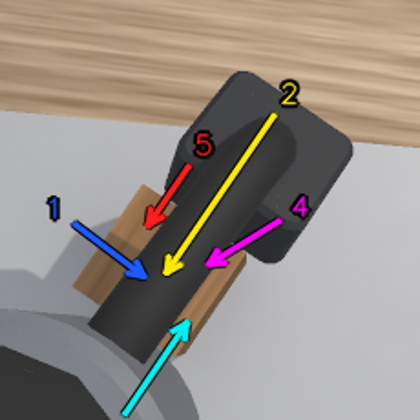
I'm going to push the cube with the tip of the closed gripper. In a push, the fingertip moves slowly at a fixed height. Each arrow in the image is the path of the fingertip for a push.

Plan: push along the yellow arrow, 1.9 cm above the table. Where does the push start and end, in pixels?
From (274, 115) to (166, 272)

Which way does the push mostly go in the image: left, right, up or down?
down

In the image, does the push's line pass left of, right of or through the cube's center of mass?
Through it

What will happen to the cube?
It slides along with almost no turn.
